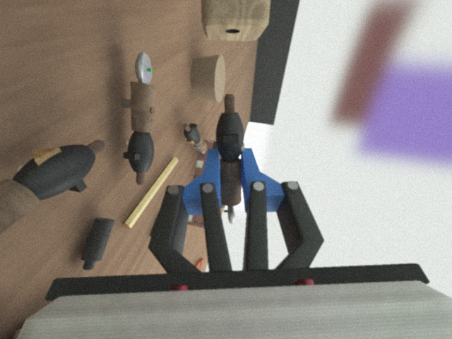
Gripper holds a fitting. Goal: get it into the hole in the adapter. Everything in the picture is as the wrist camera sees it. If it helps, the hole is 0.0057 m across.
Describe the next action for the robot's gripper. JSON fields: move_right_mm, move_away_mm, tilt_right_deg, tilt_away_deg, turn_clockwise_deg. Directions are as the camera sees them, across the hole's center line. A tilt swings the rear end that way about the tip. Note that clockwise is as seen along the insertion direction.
{"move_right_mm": 0.9, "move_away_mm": -9.8, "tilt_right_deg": -2, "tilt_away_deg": -1, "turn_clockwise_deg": 0}
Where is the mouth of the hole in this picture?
(232, 31)
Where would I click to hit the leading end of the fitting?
(229, 93)
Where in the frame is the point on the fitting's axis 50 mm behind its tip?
(230, 185)
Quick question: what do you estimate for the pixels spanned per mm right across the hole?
2.6
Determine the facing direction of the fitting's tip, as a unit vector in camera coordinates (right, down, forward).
[-0.02, -0.92, -0.40]
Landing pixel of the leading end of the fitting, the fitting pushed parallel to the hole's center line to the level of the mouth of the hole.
(230, 38)
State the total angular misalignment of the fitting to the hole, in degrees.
2 degrees
